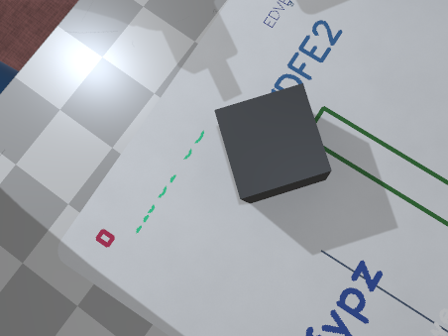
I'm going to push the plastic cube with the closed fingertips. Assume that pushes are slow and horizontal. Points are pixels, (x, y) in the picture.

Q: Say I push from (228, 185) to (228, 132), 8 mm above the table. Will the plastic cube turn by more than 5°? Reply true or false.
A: true
